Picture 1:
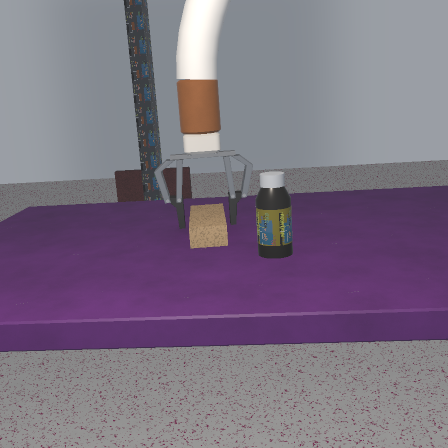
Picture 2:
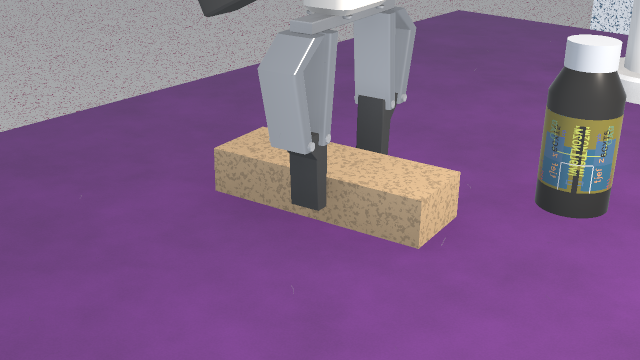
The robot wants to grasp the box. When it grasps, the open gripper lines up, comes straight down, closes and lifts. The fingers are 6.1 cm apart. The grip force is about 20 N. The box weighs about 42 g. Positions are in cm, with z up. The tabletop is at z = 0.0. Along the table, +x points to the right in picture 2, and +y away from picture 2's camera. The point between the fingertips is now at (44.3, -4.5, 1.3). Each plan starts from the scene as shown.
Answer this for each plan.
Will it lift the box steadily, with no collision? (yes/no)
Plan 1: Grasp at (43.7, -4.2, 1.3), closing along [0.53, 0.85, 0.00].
yes
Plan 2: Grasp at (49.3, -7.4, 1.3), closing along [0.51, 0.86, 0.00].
yes
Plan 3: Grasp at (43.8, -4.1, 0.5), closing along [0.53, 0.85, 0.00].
yes
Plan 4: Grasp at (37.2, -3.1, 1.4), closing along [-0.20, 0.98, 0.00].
no
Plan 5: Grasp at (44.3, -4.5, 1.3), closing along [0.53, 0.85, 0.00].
yes
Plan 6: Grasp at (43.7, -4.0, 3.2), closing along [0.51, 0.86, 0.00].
no
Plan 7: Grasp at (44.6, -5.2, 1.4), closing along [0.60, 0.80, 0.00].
yes
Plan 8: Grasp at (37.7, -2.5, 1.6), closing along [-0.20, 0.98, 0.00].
no
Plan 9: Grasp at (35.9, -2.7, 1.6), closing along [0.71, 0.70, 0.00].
no
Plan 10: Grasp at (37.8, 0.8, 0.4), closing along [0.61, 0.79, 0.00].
no
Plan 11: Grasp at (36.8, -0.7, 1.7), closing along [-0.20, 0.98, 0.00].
no
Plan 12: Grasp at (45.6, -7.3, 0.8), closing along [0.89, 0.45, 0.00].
no
